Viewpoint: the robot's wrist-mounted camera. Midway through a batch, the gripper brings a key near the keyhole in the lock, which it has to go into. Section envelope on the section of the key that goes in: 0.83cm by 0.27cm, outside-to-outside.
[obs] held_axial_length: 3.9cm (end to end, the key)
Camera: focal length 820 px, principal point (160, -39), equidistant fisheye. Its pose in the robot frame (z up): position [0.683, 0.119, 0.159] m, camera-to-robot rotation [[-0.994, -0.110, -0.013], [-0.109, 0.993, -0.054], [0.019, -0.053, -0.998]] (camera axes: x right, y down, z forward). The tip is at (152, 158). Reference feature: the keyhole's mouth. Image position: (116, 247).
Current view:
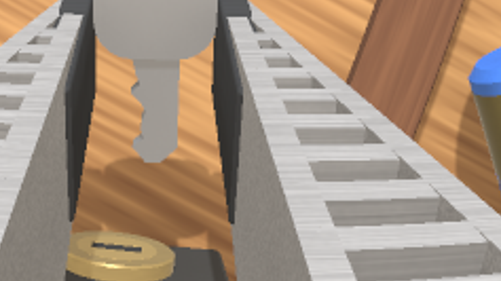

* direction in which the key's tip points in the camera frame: [-0.02, 0.96, 0.28]

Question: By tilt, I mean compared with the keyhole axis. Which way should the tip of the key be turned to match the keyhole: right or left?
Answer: Left

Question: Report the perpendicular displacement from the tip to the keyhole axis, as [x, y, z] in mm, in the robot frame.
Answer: [4.6, 0.0, 0.6]
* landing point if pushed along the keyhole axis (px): (142, 249)
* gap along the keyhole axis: 17 mm

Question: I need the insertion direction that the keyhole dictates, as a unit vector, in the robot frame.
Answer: [0.00, 1.00, 0.00]

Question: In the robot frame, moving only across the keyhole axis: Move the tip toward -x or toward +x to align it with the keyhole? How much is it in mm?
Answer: 5 mm +x

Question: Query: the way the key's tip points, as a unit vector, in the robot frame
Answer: [-0.09, 0.94, -0.33]

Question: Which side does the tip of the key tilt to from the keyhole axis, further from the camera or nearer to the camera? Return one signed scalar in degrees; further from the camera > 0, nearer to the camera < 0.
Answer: 19.4

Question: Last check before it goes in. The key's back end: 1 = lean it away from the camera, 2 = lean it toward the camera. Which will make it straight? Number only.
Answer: 1

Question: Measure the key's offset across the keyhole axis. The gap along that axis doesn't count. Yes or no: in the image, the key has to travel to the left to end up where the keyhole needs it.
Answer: Yes

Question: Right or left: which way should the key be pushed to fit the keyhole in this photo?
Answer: It should be pushed to the left.
